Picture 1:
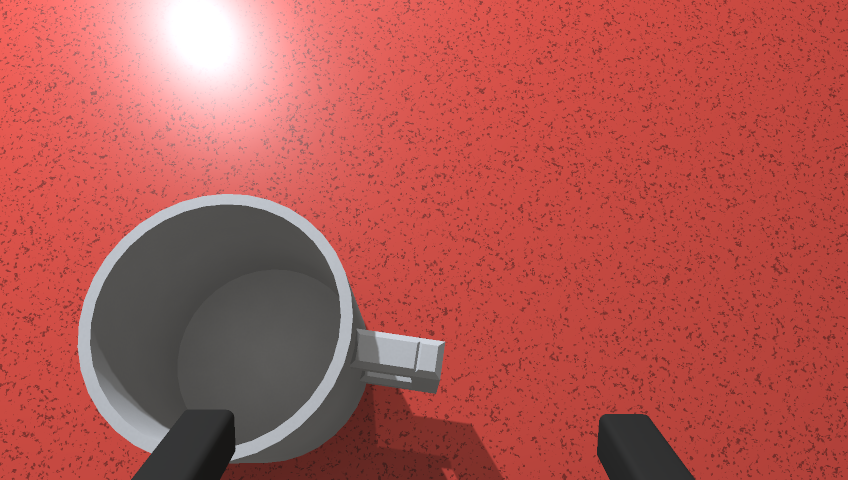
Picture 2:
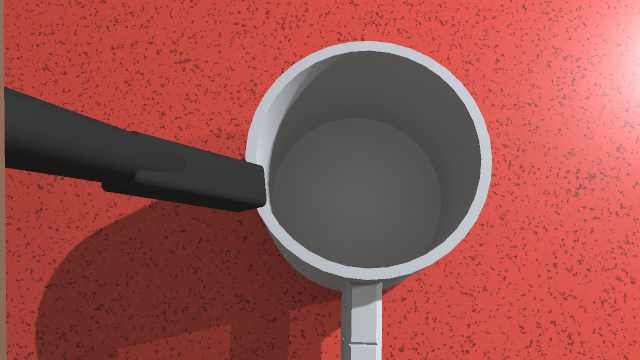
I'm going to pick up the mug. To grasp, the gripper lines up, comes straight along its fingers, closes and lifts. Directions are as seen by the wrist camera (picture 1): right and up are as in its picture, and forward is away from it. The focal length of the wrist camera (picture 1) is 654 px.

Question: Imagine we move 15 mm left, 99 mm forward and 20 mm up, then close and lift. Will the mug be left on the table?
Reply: No

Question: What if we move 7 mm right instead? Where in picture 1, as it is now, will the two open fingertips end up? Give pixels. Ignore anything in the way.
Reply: (270, 431) and (632, 435)

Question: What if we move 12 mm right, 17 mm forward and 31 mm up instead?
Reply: (316, 260) and (634, 264)

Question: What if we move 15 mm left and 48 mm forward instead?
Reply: (233, 376) and (491, 379)

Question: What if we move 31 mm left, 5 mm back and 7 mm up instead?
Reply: (51, 401) and (430, 405)

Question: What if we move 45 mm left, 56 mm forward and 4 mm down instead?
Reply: (128, 387) and (376, 390)

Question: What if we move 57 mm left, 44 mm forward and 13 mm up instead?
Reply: (60, 329) and (325, 332)
